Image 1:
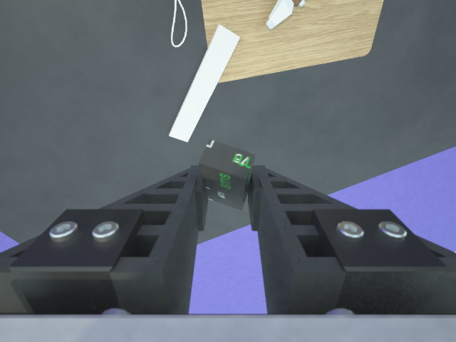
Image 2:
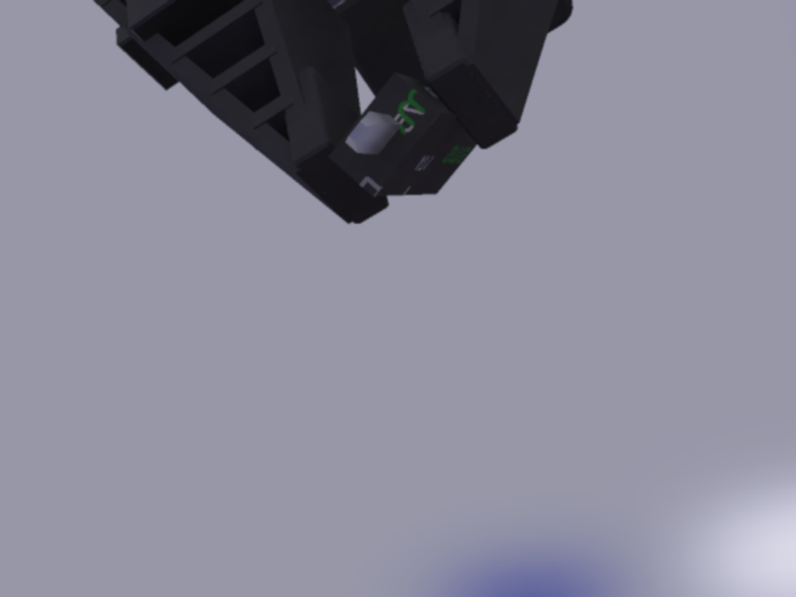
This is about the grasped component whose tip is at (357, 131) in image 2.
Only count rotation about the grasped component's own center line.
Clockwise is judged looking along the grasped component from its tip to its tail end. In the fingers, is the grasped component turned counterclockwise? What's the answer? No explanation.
yes
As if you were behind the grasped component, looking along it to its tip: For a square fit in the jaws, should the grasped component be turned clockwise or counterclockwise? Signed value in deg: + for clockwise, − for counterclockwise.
-20
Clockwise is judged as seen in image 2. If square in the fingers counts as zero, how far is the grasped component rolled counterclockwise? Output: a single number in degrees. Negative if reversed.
20
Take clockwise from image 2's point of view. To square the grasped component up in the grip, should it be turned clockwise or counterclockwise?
clockwise
